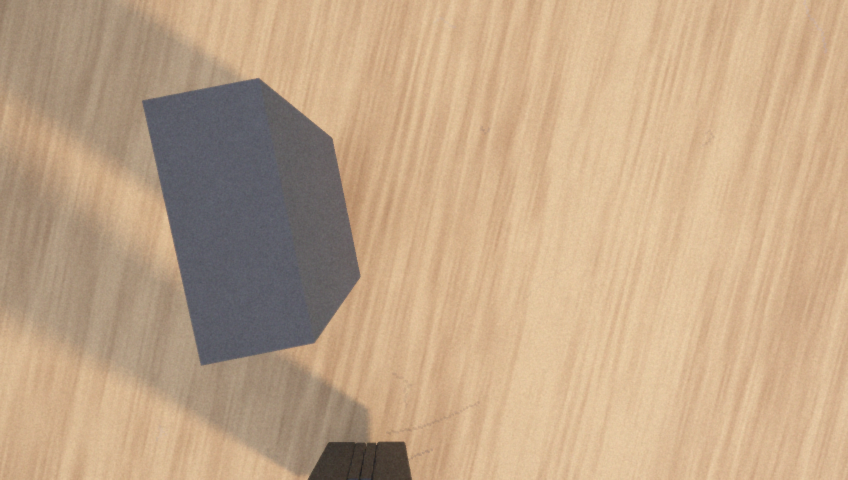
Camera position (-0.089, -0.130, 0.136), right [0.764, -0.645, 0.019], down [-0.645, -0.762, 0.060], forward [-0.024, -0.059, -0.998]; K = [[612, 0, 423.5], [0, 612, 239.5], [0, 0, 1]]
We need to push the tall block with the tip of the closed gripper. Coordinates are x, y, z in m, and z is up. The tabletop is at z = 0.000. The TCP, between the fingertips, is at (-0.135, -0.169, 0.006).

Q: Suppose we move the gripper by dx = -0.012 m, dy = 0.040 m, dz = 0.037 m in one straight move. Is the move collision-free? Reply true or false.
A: true
